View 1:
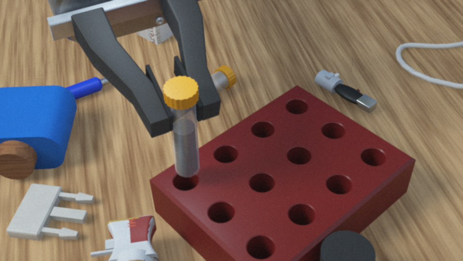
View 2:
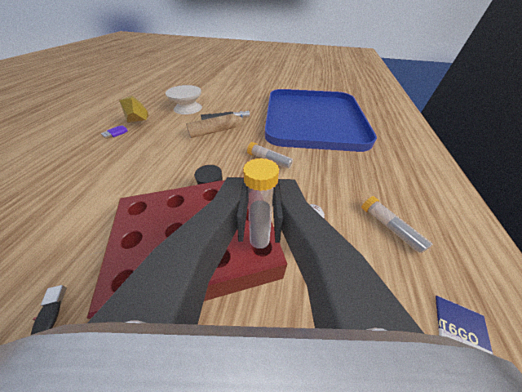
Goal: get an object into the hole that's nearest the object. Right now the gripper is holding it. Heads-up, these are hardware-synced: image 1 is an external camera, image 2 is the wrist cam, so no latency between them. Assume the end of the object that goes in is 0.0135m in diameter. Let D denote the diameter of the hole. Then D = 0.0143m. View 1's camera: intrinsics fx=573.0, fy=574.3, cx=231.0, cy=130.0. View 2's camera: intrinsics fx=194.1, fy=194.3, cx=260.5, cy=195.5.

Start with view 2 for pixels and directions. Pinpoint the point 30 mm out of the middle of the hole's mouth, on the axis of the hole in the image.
(263, 223)
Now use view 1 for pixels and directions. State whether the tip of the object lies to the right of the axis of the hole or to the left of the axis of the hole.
Right
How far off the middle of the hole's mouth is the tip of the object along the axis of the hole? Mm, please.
9.0 mm
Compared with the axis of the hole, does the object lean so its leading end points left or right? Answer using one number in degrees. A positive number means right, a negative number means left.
-1
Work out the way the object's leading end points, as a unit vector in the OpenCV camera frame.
[0.00, 0.68, 0.73]
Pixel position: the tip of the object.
(187, 168)
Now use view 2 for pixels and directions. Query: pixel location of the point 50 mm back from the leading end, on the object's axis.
(260, 186)
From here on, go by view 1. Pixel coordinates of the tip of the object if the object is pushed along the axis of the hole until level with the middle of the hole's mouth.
(188, 179)
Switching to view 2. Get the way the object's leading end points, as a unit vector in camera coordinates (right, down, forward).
[-0.02, 0.71, 0.70]
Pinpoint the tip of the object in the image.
(259, 240)
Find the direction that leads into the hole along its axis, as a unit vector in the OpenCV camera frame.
[-0.02, 0.67, 0.74]
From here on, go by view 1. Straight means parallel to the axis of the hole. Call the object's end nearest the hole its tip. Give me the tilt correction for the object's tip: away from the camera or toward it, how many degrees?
Toward the camera, 3°
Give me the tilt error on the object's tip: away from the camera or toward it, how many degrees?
Away from the camera, 3°
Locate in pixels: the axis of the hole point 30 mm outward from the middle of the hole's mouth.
(181, 143)
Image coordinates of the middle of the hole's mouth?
(185, 180)
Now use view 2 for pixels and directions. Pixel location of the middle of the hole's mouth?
(262, 246)
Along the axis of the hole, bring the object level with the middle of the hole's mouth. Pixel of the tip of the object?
(259, 246)
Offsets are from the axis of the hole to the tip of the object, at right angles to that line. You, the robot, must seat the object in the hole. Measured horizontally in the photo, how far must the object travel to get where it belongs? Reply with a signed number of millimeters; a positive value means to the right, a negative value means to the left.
+1.9 mm
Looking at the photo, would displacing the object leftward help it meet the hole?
No
